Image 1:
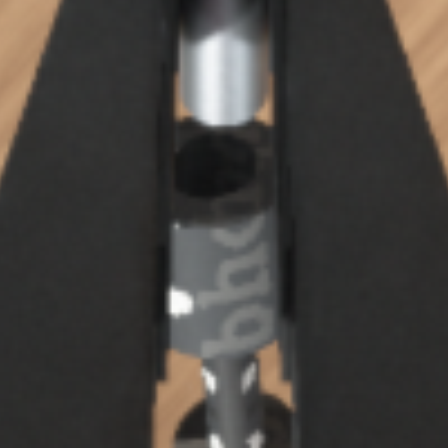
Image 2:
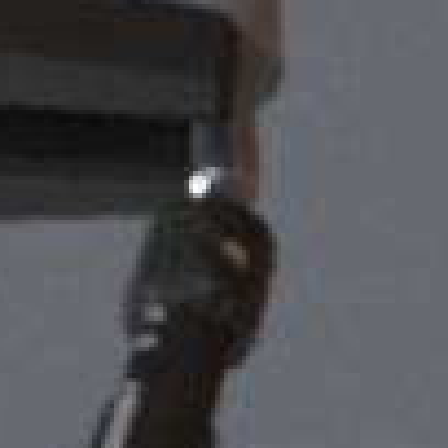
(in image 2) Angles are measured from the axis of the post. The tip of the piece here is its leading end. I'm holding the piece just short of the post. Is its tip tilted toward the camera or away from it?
Away from the camera.
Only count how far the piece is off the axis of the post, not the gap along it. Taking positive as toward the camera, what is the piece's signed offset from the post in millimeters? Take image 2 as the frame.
-0.9 mm
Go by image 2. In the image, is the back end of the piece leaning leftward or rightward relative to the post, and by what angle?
Leftward, 11°
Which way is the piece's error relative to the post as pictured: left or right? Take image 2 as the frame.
Left
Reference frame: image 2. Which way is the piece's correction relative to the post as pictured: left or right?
Right
